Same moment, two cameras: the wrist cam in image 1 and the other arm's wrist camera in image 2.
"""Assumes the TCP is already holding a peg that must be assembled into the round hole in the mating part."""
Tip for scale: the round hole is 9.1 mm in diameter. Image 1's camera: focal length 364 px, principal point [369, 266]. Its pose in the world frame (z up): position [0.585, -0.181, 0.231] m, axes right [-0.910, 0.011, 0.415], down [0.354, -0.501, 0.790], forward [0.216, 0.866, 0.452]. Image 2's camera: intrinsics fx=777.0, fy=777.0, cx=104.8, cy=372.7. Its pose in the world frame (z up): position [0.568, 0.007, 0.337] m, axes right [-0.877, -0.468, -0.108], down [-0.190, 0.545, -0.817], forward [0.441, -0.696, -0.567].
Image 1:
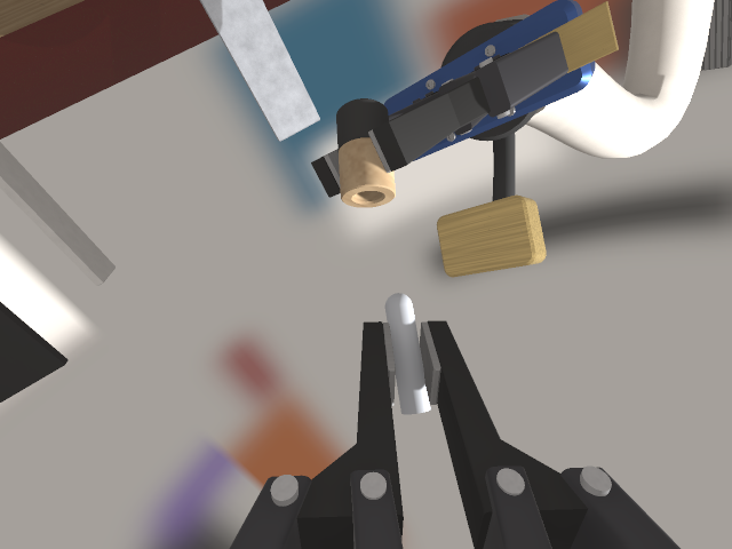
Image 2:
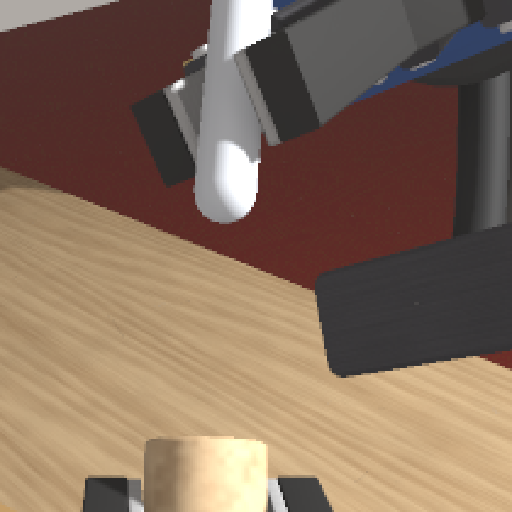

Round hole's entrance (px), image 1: [368, 197]
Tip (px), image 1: [396, 293]
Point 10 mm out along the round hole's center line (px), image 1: [370, 228]
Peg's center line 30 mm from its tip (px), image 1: [413, 394]
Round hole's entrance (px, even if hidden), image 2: [205, 442]
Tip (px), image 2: [222, 220]
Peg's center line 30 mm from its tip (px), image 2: [240, 20]
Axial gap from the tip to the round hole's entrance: 29.8 mm
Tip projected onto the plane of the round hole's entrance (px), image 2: [220, 436]
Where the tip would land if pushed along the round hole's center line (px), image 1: [388, 204]

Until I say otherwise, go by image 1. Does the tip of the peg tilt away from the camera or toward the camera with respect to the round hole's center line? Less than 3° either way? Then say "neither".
neither

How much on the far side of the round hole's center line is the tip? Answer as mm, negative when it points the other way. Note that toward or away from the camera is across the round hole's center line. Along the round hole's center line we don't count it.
+6.6

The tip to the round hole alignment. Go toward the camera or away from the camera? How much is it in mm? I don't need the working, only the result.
Toward, 6.6 mm

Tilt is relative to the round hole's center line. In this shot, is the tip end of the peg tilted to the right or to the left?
It's tilted to the left.
